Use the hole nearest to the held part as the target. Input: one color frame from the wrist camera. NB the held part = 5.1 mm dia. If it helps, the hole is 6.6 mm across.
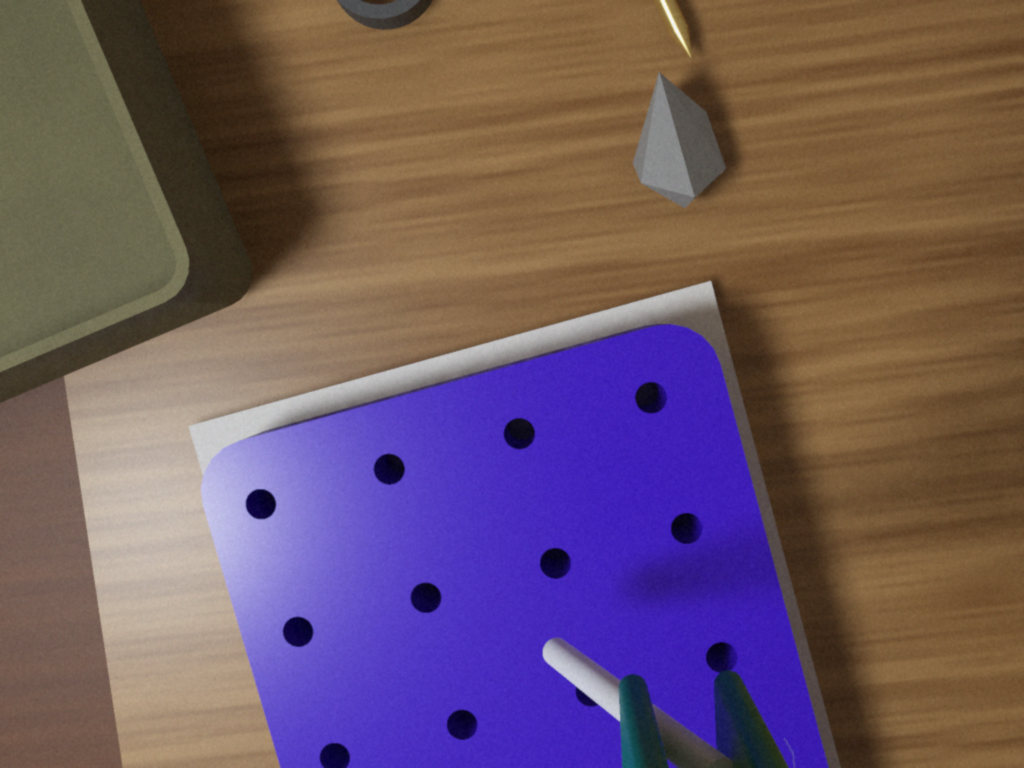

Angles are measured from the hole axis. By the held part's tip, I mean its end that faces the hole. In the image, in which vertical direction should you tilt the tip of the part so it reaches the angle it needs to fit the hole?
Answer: Up

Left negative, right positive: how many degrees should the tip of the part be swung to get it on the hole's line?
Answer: 20°

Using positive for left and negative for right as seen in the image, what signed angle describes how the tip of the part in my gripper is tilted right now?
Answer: 20°

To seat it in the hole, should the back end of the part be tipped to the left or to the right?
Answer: left

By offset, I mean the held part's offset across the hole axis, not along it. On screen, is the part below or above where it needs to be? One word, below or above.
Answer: below

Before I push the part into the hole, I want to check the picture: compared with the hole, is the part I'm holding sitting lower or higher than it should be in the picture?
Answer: lower

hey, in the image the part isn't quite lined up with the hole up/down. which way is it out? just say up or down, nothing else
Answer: down
